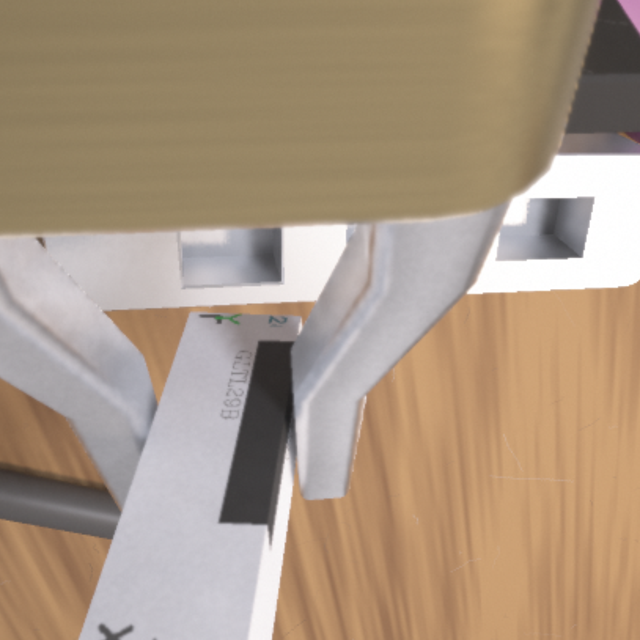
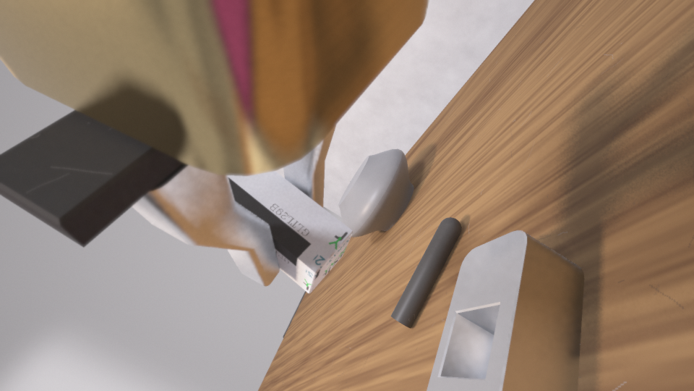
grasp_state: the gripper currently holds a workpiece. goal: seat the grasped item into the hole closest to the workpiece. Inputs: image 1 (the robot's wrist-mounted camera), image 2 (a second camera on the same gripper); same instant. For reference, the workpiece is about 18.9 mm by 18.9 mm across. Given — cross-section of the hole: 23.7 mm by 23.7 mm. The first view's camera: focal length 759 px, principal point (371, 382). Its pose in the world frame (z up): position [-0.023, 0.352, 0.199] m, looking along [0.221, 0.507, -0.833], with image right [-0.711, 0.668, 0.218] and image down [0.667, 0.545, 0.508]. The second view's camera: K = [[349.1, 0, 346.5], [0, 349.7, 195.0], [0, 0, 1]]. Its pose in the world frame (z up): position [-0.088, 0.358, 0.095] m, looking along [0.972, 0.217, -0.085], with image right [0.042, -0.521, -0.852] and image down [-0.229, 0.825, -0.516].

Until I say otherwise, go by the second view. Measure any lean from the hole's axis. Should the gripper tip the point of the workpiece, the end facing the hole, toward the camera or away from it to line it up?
Away from it
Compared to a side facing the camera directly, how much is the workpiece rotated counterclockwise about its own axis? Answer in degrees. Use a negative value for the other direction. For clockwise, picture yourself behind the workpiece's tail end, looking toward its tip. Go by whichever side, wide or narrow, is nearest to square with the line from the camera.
23
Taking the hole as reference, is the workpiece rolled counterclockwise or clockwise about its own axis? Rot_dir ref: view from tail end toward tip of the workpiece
Counterclockwise
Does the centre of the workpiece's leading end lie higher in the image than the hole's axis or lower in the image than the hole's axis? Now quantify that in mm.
0.8 mm lower
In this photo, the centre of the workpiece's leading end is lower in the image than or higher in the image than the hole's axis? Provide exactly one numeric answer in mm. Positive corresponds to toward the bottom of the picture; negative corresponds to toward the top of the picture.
0.8
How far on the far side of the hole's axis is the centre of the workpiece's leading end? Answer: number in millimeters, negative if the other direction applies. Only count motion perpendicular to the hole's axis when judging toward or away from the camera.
2.2
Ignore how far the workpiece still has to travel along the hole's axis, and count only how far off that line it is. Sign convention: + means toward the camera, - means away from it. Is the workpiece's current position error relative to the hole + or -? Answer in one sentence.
The error is -.
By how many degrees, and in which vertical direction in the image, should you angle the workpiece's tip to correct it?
8° up
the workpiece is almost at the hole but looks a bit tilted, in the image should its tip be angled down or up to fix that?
its tip should be angled up.
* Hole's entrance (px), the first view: (231, 238)
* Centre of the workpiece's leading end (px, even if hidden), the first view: (250, 354)
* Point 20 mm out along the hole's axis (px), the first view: (237, 271)
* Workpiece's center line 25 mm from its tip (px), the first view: (226, 459)
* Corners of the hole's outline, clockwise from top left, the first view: (175, 189), (281, 187), (281, 282), (183, 286)
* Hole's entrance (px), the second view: (467, 340)
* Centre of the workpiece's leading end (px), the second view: (331, 263)
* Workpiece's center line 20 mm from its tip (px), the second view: (286, 227)
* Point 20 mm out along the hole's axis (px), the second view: (418, 311)
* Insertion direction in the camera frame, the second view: [0.85, 0.52, 0.08]
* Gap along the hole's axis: 53.1 mm
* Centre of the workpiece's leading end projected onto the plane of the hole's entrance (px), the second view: (463, 341)
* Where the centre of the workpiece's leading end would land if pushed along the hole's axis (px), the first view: (231, 247)
